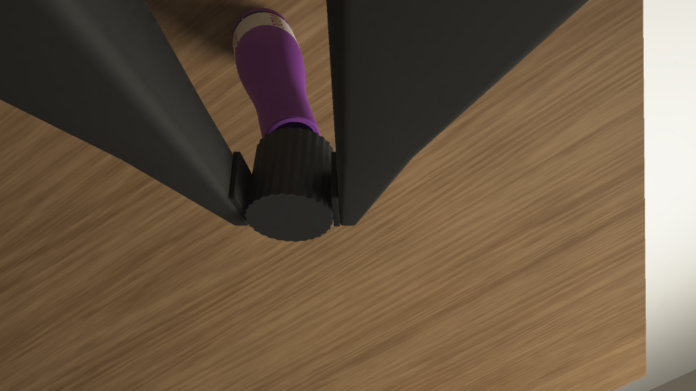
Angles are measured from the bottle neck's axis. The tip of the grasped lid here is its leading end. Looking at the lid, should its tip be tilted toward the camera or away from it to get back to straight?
away
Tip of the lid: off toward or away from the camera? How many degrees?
Toward, 10°
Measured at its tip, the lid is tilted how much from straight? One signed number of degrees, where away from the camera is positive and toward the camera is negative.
-10°
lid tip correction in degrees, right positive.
-16
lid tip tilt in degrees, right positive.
16
